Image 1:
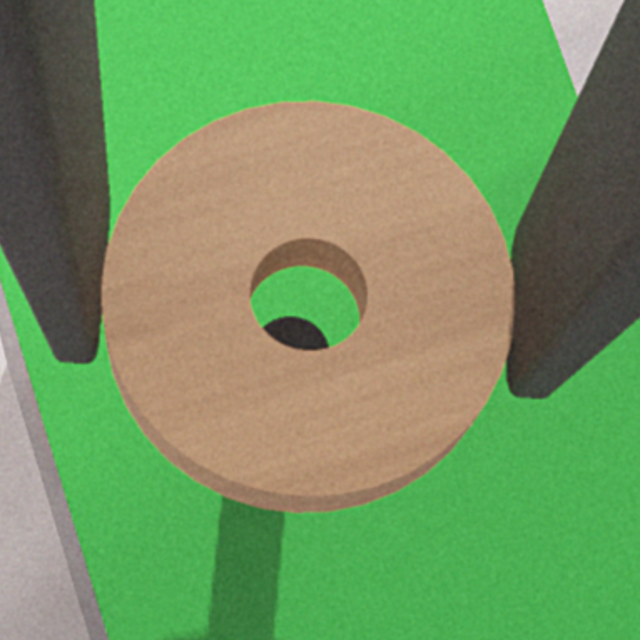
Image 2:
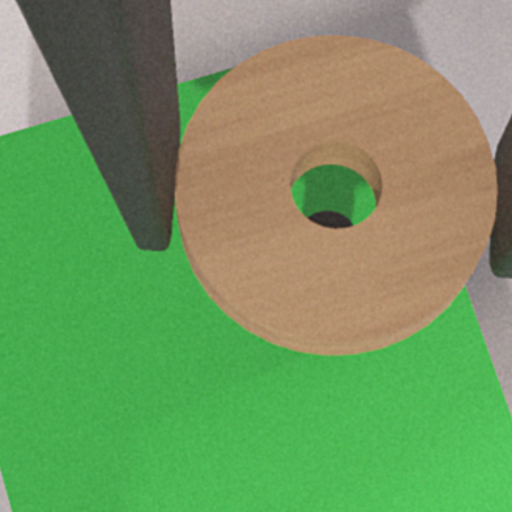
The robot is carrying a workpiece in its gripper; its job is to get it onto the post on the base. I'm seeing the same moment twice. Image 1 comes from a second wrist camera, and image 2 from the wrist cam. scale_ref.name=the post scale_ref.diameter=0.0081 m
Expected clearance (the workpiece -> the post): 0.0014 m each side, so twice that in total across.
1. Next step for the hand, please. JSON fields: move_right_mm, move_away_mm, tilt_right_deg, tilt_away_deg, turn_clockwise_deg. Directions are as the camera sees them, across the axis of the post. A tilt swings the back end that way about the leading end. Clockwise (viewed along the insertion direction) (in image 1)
{"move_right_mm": -0.1, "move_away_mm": 0.4, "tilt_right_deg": 2, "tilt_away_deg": 0, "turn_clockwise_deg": 0}
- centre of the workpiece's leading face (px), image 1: (302, 320)
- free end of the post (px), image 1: (291, 351)
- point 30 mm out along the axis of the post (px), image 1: (327, 244)
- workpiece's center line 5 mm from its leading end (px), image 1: (306, 302)
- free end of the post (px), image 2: (327, 238)
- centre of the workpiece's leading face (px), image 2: (331, 205)
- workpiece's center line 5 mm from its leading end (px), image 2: (334, 191)
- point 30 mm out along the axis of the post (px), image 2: (338, 148)
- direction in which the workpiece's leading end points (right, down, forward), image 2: [-0.02, 0.18, 0.98]
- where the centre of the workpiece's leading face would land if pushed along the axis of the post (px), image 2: (328, 235)
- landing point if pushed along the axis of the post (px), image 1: (291, 355)
